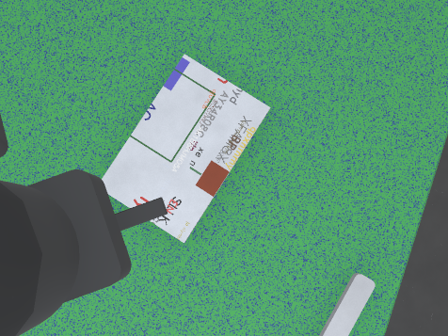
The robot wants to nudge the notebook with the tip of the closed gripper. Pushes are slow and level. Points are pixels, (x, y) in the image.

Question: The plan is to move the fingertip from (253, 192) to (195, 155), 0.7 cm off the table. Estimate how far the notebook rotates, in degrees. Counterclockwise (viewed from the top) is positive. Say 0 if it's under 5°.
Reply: 0

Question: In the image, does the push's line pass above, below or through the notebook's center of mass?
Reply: Through it

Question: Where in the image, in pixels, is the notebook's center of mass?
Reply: (184, 147)

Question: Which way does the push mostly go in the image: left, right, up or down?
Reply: left
